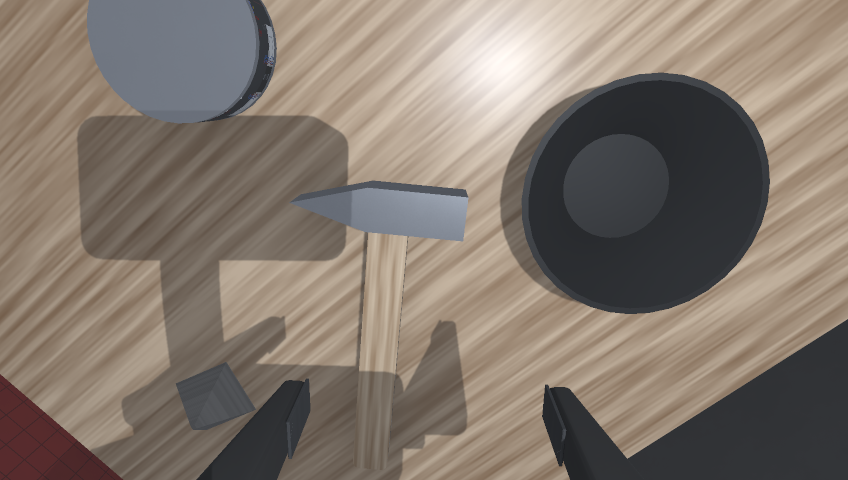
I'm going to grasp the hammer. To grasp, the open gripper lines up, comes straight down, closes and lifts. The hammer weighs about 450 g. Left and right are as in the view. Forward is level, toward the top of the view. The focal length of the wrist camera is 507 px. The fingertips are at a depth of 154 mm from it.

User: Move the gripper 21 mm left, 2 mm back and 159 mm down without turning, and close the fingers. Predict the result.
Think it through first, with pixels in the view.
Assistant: Open fingertips: (336, 249) and (453, 251)
Their height above the table: 11 mm
Way in: clear.
The fingers overlap it by 9 mm from their tips.
Width at the pads: 23 mm
Once gripped, the pads press on it head-on.
Weight: about 450 g
Center of mass: (394, 223), 18 mm horizontally from the middle of where it's gripped
The pads can hold that.
Answer: It's held firmly, and lifts cleanly.

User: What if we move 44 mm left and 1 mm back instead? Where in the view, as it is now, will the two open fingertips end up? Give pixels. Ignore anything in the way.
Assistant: (166, 395) and (397, 401)

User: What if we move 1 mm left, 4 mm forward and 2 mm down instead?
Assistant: (306, 380) and (538, 386)
